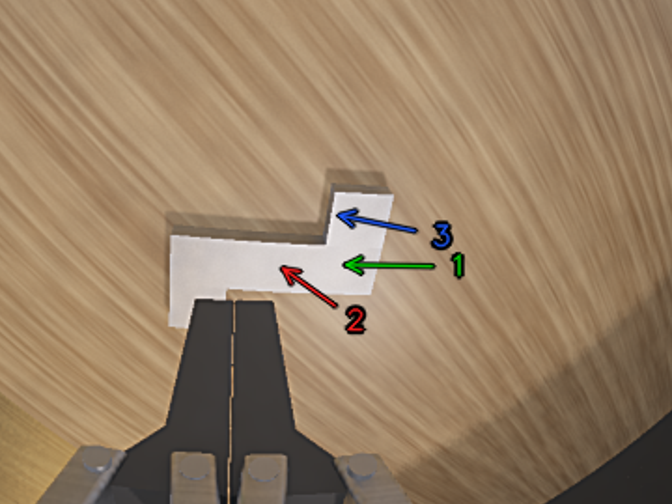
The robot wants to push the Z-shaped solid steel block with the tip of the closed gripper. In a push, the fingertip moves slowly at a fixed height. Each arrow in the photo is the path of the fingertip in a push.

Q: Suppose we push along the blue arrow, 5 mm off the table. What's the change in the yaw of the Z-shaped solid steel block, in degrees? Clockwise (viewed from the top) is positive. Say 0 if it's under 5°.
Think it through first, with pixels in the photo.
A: The push goes from (415, 230) to (339, 215).
In the photo, it goes mostly left.
The center of mass is at (274, 262).
The push's line passes above the center of mass.
Pushing left, above the center of mass, turns it counterclockwise.
Answer: -15
